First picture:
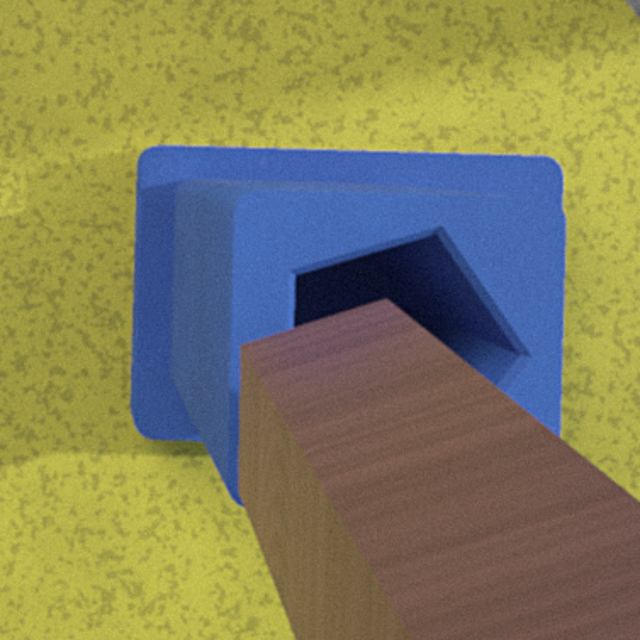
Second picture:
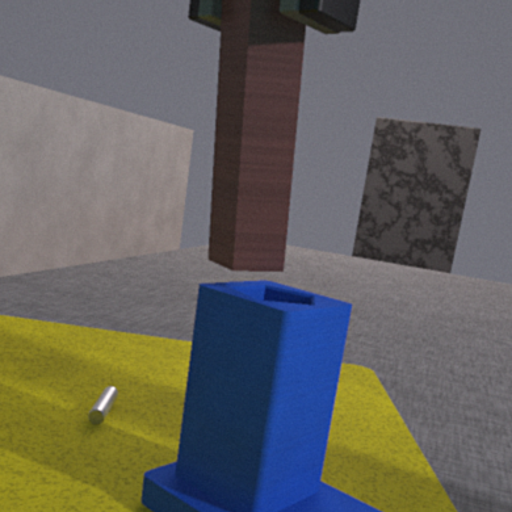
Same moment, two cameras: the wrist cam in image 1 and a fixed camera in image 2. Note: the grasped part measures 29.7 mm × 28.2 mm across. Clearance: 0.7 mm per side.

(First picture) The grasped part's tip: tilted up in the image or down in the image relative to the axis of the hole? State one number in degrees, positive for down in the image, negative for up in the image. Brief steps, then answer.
Tip at x=343, y=418
30 mm back along its center line: x=421, y=524
If it were straight, that would be at x=422, y=492
The difference has a component of 32.4 px down in the image
At about 10.52 px/mm, that's 32.4 / 10.52 = 3.1 mm
Its rear end leans asin(3.1 / 30) = 6° that way, so its tip points up in the image
Answer: -6
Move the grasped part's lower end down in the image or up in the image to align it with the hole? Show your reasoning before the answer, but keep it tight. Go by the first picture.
Tip at x=343, y=418, hole at x=396, y=353
Gap along the axis ≈ 9.8 mm
Pushed straight in, it lands at x=324, y=401
Its miss has a component of 48.0 px down in the image
Scale that way ≈ 7.68 px/mm
Offset = 48.0 / 7.68 = 6.2 mm
Answer: Up
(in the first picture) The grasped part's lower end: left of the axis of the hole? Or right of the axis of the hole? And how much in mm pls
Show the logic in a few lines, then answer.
Tip at x=343, y=418, hole at x=396, y=353
Gap along the axis ≈ 9.8 mm
Pushed straight in, it lands at x=324, y=401
Its miss has a component of 72.1 px left
Scale that way ≈ 7.68 px/mm
Offset = 72.1 / 7.68 = 9.4 mm
Answer: 9.4 mm left
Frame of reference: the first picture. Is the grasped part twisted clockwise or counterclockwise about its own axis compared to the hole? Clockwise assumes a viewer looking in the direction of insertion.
Counterclockwise
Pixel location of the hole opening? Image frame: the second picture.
x=276, y=294
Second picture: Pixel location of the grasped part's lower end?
x=249, y=263
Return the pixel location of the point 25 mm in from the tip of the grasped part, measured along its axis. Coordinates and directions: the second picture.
x=255, y=194
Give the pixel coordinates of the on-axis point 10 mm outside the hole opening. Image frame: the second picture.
x=280, y=267
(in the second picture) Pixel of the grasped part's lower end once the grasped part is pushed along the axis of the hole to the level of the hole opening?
x=246, y=289
